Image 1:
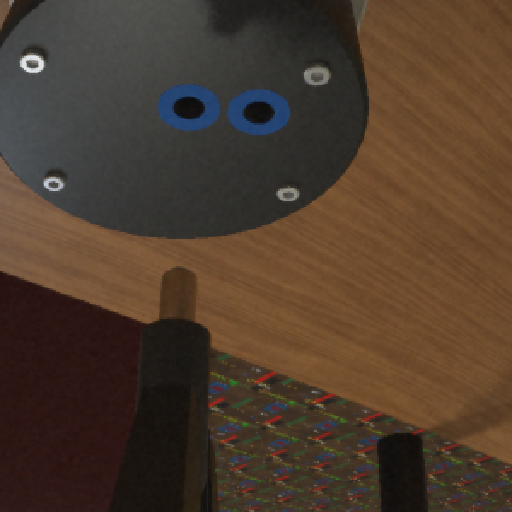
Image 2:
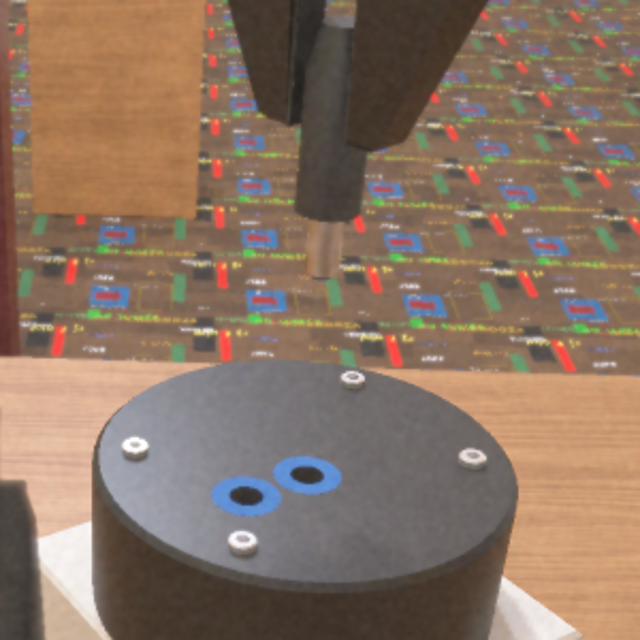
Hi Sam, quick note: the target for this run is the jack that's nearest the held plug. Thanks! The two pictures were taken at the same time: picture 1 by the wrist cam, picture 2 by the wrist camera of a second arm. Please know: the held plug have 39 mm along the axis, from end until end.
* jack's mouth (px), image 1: (188, 107)
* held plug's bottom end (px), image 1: (180, 274)
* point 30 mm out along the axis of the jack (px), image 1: (178, 231)
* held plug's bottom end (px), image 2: (321, 275)
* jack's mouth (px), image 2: (307, 475)
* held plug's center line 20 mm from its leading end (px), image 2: (333, 153)
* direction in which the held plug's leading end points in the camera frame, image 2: [-0.01, 0.84, 0.54]
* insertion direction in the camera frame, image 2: [-0.01, 0.84, 0.55]
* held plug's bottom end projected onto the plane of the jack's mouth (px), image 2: (301, 473)
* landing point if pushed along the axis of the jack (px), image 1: (192, 111)
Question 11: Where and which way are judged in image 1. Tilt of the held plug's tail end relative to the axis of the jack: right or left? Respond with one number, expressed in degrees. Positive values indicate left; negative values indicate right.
0
